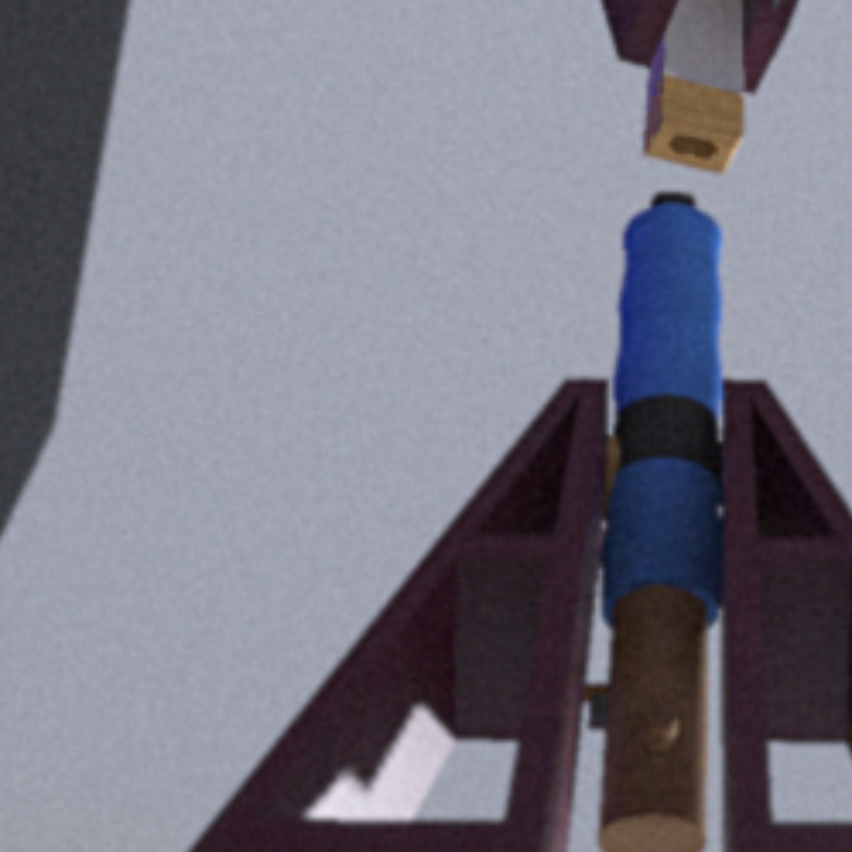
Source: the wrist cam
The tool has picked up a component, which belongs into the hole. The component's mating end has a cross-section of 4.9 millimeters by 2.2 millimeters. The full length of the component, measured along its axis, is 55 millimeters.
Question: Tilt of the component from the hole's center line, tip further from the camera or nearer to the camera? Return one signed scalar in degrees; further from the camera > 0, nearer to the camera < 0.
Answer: 2
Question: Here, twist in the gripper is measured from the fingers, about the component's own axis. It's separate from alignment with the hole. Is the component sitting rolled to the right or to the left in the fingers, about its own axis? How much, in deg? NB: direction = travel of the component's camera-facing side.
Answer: 4 degrees right
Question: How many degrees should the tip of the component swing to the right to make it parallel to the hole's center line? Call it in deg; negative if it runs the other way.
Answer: 0
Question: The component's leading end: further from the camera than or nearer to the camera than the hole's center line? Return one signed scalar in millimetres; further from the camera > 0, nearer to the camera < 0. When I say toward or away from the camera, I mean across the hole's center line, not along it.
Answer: 0
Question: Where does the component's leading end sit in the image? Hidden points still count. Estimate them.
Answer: (673, 198)
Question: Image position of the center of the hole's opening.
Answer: (692, 147)
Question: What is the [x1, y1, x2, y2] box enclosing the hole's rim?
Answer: [668, 135, 717, 159]
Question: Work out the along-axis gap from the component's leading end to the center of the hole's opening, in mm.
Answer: 7
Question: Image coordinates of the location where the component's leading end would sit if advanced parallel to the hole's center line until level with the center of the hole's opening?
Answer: (676, 145)
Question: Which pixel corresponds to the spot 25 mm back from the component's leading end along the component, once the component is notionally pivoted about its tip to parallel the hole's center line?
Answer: (664, 432)
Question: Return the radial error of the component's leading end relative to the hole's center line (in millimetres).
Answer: 2
